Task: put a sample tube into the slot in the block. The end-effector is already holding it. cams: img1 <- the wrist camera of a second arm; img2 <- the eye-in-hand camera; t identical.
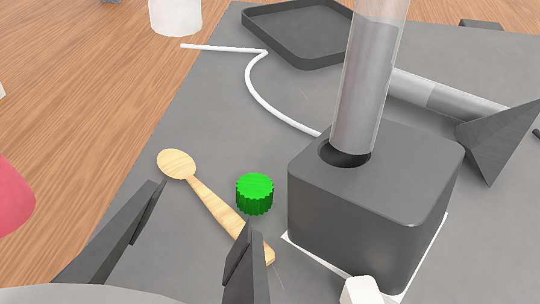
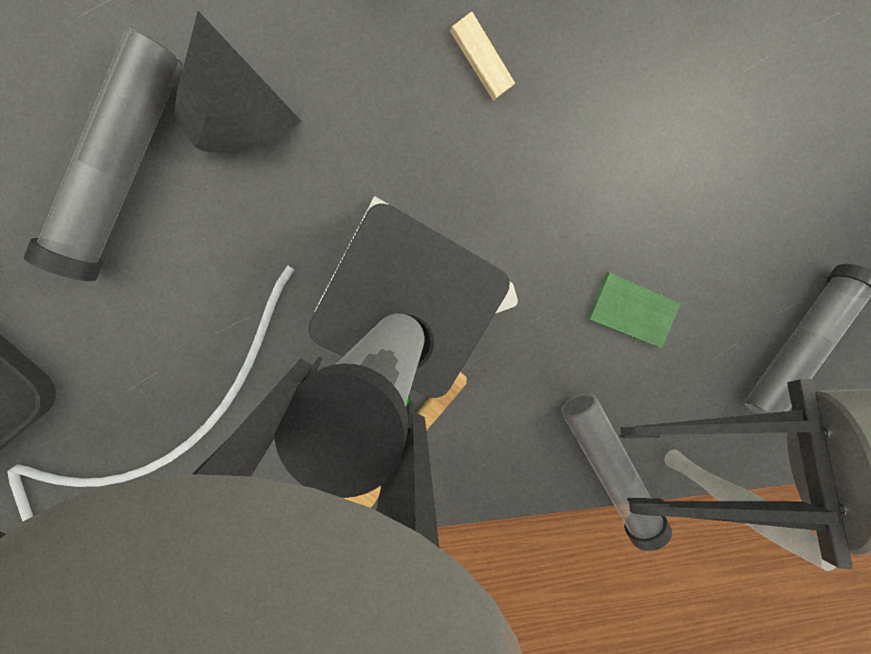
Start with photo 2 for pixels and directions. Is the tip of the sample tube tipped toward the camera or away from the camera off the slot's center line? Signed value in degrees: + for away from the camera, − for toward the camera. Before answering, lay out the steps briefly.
Tip at (399, 338)
50 mm back along its center line: (386, 358)
If it were straight, that would be at (405, 369)
The difference has a component of 13.7 px toward the camera
At about 2.05 px/mm, that's 13.7 / 2.05 = 6.7 mm
Its back end leans asin(6.7 / 50) = 8° that way, so its tip points away from the camera
Answer: +8
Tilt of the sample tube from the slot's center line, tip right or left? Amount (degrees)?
Right, 8°
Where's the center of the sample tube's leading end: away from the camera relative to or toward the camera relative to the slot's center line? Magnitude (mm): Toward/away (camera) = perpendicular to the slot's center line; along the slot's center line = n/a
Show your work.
Photo 2: tip at (399, 338), slot at (404, 343)
Photo 1: tip at (350, 145), slot at (344, 151)
Let g be the gap along the axis, d the offset away from photo 2's camera, and s the offset to the right in photo 2
s ≈ -2.3 mm
In photo 2 it looks -3.5 mm out along the axis: 0.31 g + 0.95 d + 0.01 s = -3.5
In photo 1 it looks 4.4 mm out along the axis: 0.8 g - 0.15 d - 0.58 s = 4.4
Solving: g = 3.0 mm, d = -4.6 mm
Answer: Toward, 4.6 mm
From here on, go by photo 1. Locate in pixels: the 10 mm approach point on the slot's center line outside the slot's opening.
(345, 138)
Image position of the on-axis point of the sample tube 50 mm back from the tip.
(367, 70)
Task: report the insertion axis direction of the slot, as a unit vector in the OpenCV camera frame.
[0.03, 0.80, 0.60]
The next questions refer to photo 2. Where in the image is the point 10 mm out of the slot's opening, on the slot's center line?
(405, 348)
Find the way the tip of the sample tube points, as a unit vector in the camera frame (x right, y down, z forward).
[0.03, -0.16, 0.99]
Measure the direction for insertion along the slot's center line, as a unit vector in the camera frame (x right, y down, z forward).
[-0.13, -0.26, 0.96]
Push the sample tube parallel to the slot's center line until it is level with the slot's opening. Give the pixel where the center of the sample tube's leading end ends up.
(398, 336)
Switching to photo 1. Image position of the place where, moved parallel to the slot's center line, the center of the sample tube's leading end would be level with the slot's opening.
(350, 148)
